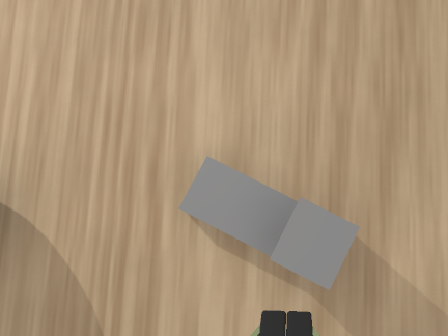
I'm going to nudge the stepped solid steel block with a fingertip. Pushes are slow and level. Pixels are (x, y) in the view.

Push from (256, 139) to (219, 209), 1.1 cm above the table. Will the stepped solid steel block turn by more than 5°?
Yes.
